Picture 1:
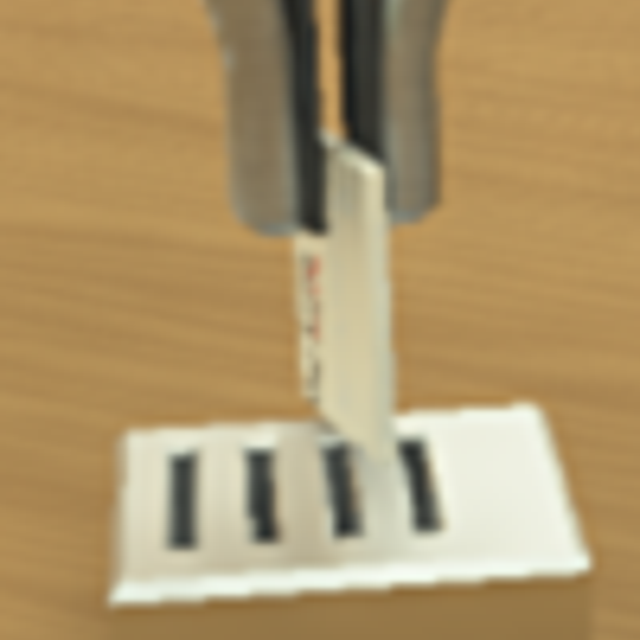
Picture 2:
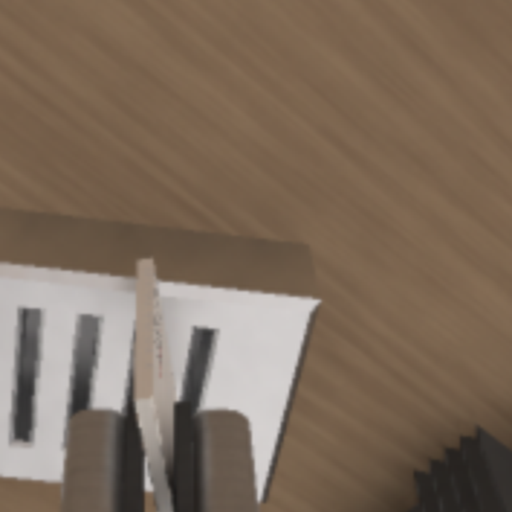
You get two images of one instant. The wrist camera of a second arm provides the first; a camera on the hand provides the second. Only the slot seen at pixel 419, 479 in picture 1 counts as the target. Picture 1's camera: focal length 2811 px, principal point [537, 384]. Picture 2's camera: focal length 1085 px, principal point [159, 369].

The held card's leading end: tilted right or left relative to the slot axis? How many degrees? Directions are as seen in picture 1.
0°
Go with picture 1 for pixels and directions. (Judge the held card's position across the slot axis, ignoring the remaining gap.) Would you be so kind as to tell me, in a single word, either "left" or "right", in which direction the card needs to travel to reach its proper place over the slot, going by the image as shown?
right
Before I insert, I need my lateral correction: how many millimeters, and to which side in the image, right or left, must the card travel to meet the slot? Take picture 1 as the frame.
7.3 mm, right
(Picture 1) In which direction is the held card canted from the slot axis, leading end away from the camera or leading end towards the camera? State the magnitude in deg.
Towards, 3°
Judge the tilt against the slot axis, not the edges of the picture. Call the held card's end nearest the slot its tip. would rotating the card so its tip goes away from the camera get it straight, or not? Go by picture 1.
yes
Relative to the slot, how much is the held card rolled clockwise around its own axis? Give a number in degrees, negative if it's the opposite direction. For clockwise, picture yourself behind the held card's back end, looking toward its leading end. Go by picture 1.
-16
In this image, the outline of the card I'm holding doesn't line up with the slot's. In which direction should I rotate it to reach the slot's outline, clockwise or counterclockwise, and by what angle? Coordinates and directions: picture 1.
Clockwise, 16°.
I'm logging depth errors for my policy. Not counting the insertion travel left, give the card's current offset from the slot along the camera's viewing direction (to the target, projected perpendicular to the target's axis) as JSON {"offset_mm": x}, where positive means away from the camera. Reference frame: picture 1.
{"offset_mm": 11.4}
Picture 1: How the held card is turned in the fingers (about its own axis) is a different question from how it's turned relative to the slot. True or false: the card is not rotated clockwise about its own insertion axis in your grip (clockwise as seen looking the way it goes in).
True
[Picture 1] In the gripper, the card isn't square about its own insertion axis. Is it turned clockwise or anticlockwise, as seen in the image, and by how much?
anticlockwise, 9°
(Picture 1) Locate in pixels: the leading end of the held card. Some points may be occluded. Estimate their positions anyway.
[348, 429]
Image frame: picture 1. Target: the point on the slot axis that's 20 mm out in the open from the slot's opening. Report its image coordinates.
[413, 300]
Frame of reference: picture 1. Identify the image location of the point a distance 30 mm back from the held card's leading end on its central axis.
[335, 160]
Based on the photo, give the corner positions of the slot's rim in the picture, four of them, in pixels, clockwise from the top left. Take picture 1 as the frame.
[398, 433], [422, 432], [442, 529], [416, 531]
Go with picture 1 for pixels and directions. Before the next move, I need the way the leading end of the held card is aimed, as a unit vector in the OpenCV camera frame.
[0.02, 0.94, 0.34]
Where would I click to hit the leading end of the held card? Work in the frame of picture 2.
[158, 333]
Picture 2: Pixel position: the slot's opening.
[192, 398]
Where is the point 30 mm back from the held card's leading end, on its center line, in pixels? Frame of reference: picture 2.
[159, 472]
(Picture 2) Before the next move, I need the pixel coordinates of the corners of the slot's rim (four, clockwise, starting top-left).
[196, 330], [214, 332], [188, 461], [172, 459]
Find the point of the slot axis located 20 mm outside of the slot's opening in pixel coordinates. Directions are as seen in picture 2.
[196, 493]
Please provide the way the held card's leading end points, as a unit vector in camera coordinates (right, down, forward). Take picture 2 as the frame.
[0.00, -0.56, 0.83]
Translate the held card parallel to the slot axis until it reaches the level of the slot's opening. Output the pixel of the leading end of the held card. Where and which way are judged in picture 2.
[158, 329]
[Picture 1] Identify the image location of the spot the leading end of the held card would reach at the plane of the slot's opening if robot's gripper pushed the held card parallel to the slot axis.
[349, 438]
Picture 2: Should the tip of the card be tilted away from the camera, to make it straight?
No
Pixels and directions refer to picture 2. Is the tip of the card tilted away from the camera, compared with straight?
Yes
